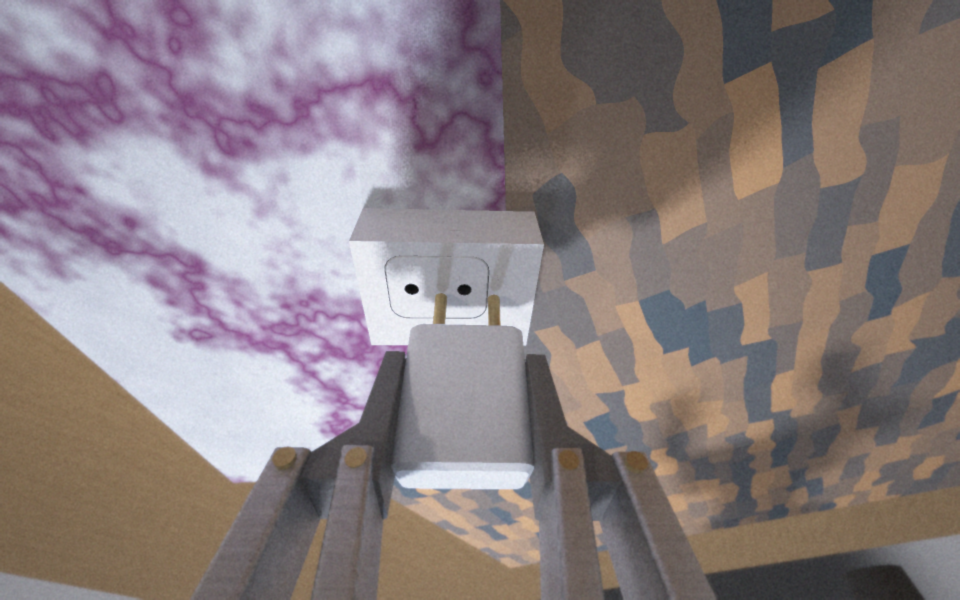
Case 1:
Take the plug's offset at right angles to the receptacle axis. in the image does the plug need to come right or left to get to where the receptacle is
left
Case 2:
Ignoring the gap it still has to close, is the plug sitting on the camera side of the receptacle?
No
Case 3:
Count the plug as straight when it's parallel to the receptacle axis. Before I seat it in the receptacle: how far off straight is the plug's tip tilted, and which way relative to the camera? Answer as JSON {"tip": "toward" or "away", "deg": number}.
{"tip": "toward", "deg": 10}
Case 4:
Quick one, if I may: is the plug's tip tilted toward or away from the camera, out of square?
Toward
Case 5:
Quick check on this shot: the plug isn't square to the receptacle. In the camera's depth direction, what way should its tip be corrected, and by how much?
Away from the camera, 10°
